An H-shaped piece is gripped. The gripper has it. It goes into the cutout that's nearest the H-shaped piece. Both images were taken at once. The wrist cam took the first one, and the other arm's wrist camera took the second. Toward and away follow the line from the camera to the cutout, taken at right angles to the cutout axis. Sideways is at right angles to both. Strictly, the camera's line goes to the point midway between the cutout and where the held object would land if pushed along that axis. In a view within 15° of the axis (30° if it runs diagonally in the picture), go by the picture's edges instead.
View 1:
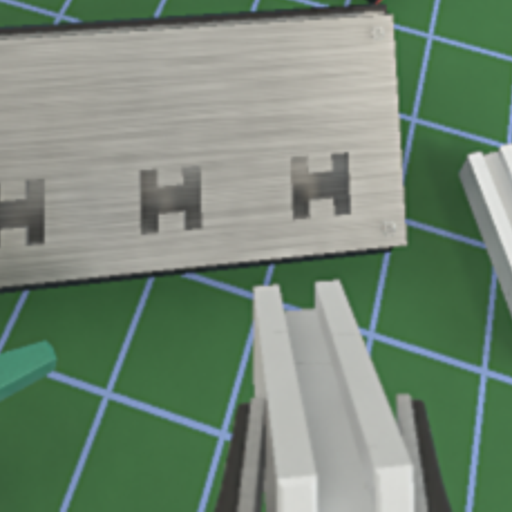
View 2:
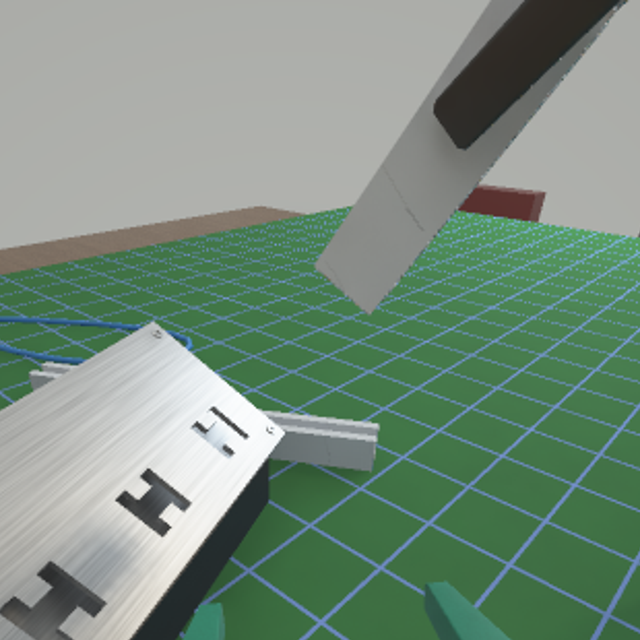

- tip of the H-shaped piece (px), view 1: [297, 329]
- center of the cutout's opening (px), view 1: [320, 185]
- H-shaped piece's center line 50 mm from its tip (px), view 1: [329, 473]
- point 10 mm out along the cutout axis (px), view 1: [324, 195]
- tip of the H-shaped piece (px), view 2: [351, 283]
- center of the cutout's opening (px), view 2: [221, 431]
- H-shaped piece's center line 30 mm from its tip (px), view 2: [431, 175]
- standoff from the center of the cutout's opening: 82.4 mm
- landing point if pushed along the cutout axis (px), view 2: [213, 461]
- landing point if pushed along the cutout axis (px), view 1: [273, 207]
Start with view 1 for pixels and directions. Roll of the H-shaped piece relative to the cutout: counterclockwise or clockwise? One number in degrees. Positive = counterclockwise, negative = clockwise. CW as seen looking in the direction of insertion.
-2.0
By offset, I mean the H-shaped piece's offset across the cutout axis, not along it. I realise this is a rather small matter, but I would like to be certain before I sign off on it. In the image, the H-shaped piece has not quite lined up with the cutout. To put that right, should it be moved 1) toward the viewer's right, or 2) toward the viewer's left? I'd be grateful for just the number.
1
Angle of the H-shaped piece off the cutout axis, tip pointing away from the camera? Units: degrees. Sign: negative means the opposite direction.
1.1
